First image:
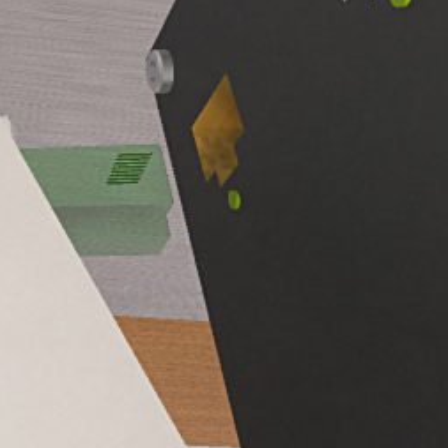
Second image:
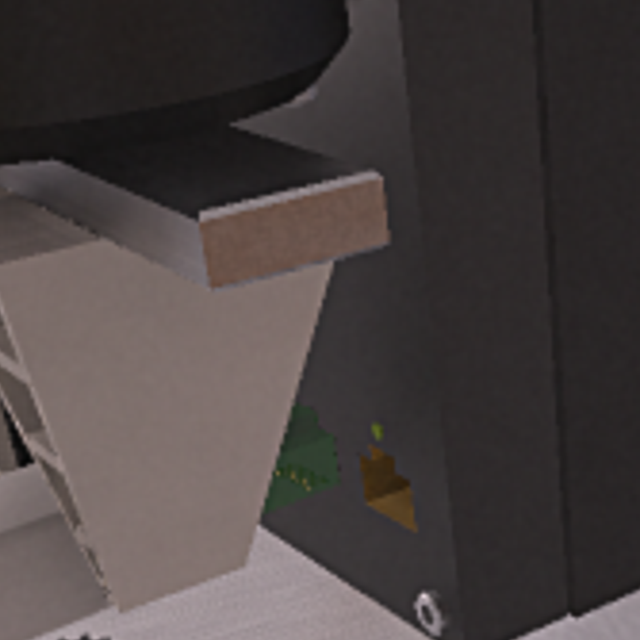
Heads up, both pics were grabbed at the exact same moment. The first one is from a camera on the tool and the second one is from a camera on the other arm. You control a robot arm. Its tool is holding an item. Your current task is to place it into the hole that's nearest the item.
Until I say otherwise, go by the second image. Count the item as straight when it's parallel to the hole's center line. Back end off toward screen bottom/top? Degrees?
Toward screen bottom, 2°
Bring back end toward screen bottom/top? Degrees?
Toward screen top, 2°
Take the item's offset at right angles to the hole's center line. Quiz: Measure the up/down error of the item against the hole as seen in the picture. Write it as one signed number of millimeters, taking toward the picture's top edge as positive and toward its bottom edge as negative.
+8.7 mm
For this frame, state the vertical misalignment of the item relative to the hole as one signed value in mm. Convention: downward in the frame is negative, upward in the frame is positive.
+8.7 mm
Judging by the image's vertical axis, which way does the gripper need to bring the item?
Down
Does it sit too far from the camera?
No.
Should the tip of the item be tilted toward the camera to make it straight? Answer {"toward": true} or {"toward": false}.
{"toward": true}
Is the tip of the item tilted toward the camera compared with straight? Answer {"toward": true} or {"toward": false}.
{"toward": false}
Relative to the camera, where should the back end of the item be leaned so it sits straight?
Away from the camera
